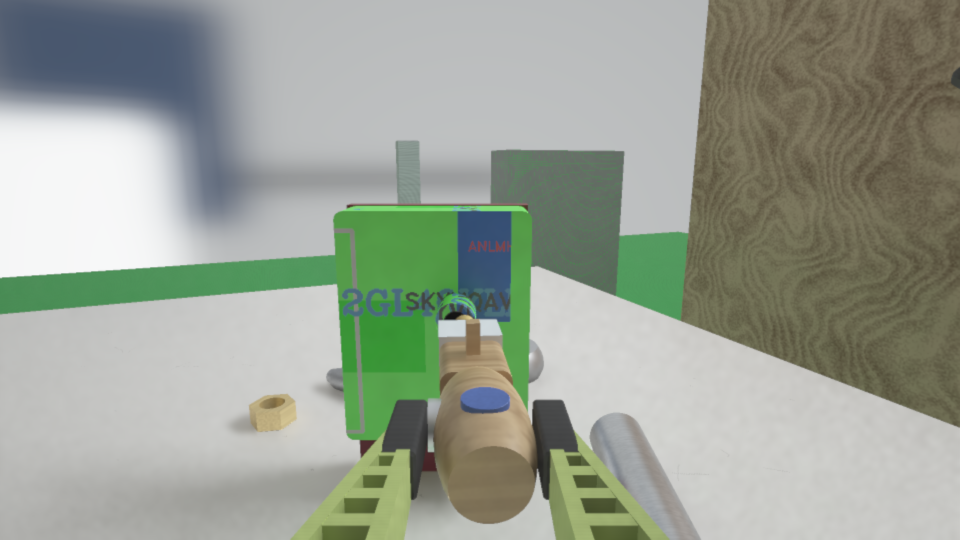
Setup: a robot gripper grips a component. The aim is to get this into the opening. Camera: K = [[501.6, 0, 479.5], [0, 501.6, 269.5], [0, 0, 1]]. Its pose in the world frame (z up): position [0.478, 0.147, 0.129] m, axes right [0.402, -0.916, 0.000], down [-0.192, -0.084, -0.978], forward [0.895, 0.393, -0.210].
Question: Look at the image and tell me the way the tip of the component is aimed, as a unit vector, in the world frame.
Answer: [0.88, 0.48, 0.00]

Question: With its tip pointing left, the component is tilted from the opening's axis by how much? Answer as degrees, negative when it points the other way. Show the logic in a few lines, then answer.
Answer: Tip at [464, 325]
50 mm back along its center line: [476, 394]
If it were straight, that would be at [457, 394]
The difference has a component of 18.2 px right
At about 4.39 px/mm, that's 18.2 / 4.39 = 4.1 mm
Its back end leans asin(4.1 / 50) = 5° that way, so its tip points left
=> 5

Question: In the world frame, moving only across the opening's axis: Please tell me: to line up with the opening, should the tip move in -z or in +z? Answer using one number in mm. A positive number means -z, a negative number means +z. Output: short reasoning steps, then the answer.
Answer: Move right ≈ -3.0 mm, along [0.40, -0.91, -0.13]
Move away from the camera ≈ 0.5 mm, along [-0.05, 0.12, -0.99]
z: -3.0 × -0.13 + 0.5 × -0.99 = -0.1 mm
=> 0.1

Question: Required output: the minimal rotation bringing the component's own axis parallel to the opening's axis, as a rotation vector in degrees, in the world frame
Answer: [0, 0, -5]

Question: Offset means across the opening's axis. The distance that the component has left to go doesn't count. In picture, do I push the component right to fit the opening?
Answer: No

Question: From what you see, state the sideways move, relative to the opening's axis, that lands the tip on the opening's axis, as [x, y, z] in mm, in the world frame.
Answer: [-1.2, 2.8, -0.1]

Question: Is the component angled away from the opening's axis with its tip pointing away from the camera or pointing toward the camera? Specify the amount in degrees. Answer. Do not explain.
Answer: away, 1°
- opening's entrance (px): [455, 322]
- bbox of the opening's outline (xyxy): [444, 312, 466, 332]
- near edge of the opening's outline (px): [456, 312]
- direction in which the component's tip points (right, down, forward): [-0.08, -0.21, 0.97]
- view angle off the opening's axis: 18°
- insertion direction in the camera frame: [0.00, -0.21, 0.98]
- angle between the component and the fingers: 5°
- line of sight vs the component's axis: 19°
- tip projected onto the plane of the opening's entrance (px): [464, 322]
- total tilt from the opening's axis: 5°
